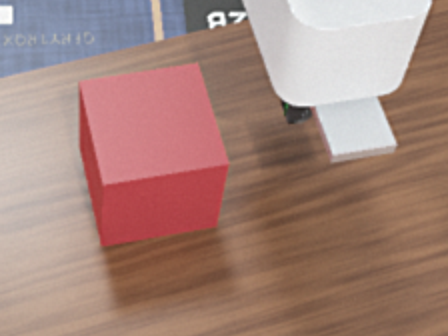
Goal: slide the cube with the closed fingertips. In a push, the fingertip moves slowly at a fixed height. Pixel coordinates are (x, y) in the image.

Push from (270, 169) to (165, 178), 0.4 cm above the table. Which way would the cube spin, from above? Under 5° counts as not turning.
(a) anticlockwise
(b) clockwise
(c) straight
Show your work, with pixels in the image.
In the image, it goes mostly left.
The center of mass is at (149, 155). Projected to the push's height, it's at (147, 180).
The push's line passes through the center of mass.
Pushing left, through the center of mass, slides it with almost no turn.
Answer: c
